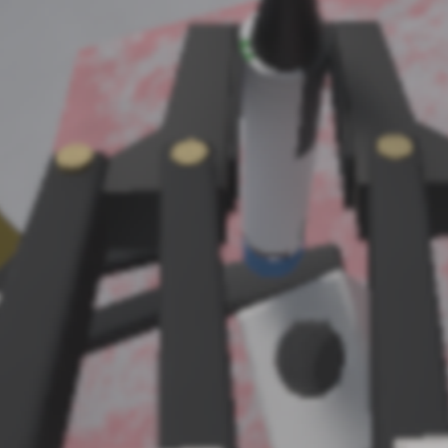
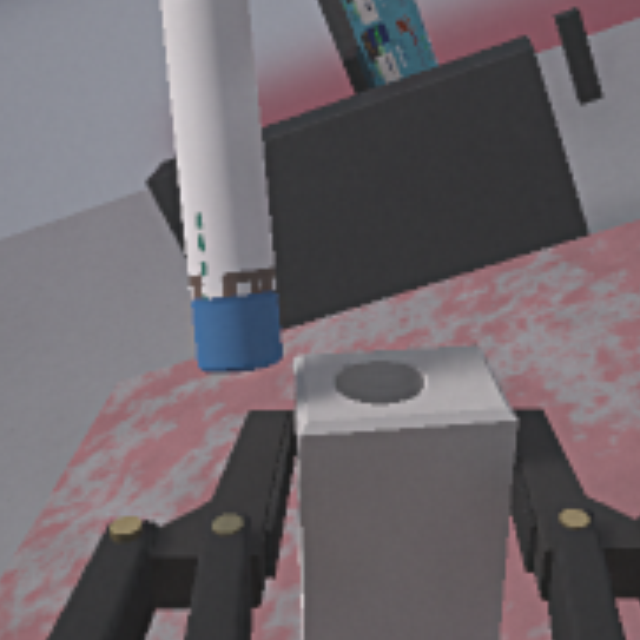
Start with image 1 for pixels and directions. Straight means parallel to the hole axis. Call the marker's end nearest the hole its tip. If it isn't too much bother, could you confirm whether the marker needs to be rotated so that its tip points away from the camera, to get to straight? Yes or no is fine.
No
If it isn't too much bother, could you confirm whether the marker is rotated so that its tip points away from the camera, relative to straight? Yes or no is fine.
Yes
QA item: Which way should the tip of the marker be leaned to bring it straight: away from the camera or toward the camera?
The tip should be leaned 12° toward the camera.
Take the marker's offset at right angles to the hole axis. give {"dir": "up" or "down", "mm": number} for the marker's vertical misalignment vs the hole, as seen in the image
{"dir": "up", "mm": 17.7}
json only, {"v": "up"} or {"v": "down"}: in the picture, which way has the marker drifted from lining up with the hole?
{"v": "up"}
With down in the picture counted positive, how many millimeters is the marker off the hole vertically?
-17.7 mm
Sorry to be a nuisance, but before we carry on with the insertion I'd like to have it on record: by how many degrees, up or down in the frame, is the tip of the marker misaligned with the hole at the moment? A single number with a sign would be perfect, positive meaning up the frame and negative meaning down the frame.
-16°
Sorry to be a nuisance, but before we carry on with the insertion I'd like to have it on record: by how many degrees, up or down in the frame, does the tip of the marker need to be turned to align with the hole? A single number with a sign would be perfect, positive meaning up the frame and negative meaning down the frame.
+16°
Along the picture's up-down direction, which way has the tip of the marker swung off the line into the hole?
Downward
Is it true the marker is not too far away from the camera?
No
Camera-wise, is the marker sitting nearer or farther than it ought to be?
farther
